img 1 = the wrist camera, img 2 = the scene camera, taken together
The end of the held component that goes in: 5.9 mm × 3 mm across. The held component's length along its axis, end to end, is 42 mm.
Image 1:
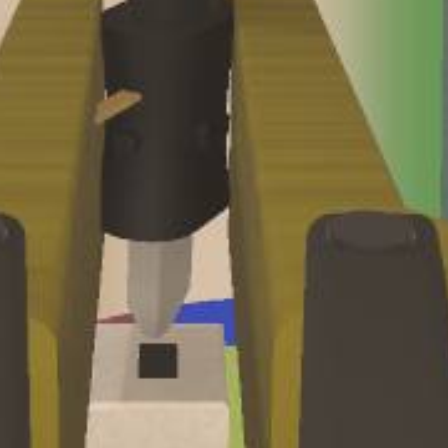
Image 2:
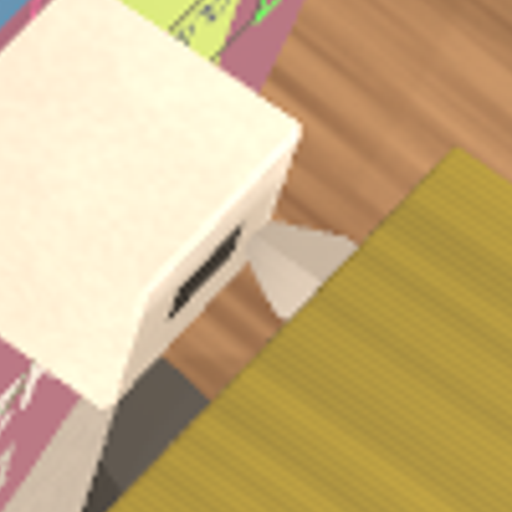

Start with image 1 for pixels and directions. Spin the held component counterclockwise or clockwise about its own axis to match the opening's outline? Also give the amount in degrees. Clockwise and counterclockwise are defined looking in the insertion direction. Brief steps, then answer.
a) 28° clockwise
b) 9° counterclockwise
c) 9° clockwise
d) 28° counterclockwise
Across its tip, its midline runs from (150, 330) to (163, 334)
Matched to the opening, that would run from (150, 332) to (164, 332)
So it's rolled about 28° clockwise
Answer: d
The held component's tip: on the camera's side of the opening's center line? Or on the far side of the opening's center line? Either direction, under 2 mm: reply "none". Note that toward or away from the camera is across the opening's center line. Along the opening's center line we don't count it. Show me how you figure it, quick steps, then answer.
Image 1: tip at (157, 332), opening at (158, 360)
Image 2: tip at (257, 236), opening at (206, 271)
Let g be the gap along the axis, d the offset away from image 1's camera, and s the offset to the right in image 1
s ≈ -0.1 mm
In image 1 it looks 2.4 mm out along the axis: 0.88 g + 0.48 d = 2.4
In image 2 it looks -3.1 mm across the axis (down is positive): -0.84 d + 0.55 s = -3.1
Solving: g = 0.7 mm, d = 3.6 mm
Answer: far side
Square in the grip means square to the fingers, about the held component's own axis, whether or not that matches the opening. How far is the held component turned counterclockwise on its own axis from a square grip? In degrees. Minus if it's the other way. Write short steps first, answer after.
Across its tip, its midline runs from (150, 330) to (163, 334)
Square in the fingers, that would run from (150, 332) to (164, 332)
So it's rolled about 28° clockwise
Answer: -28
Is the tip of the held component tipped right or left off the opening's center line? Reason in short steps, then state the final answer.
Tip at (157, 332)
20 mm back along its center line: (167, 113)
If it were straight, that would be at (158, 113)
The difference has a component of 8.7 px right
At about 12.09 px/mm, that's 8.7 / 12.09 = 0.7 mm
Its tail end leans asin(0.7 / 20) = 2° that way, so its tip points left
Answer: left
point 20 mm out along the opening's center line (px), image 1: (159, 137)
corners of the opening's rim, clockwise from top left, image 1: (139, 343), (177, 343), (177, 378), (137, 378)
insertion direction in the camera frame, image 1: [-0.02, 0.96, 0.27]
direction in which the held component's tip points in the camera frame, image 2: [-0.75, -0.58, 0.30]
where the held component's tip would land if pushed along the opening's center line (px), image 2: (245, 228)
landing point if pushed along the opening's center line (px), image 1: (157, 340)
